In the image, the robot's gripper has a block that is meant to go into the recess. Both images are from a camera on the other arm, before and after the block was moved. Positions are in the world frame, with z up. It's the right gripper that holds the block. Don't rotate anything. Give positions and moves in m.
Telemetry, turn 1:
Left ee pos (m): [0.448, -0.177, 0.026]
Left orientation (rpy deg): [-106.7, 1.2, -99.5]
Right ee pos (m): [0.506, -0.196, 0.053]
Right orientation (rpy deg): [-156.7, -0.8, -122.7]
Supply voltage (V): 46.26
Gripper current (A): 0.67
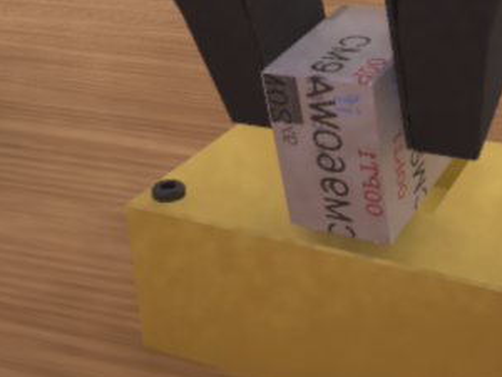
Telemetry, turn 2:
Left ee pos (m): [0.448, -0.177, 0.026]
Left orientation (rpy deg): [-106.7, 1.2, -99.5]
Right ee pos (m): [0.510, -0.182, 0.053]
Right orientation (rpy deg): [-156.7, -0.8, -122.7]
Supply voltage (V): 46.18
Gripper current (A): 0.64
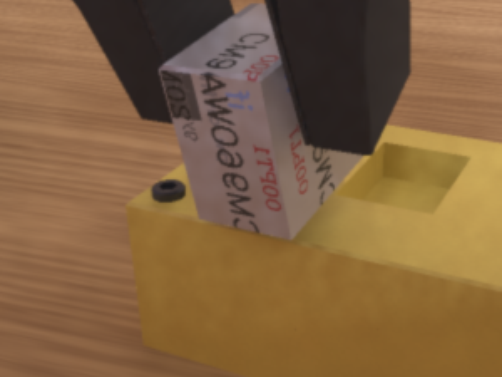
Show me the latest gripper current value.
0.64 A
